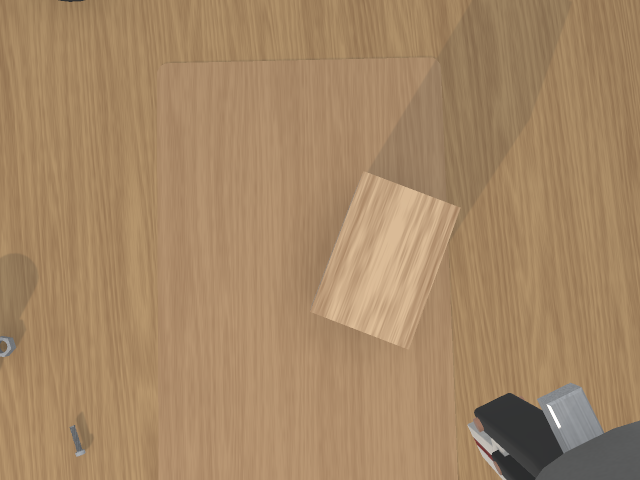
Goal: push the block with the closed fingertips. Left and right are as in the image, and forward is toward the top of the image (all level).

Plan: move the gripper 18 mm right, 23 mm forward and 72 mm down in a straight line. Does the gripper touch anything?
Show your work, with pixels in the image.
Path of the gripper's tip: (486, 435) to (478, 354)
Height above the table: 170 mm to 98 mm
Nothing is in the way.
Answer: No
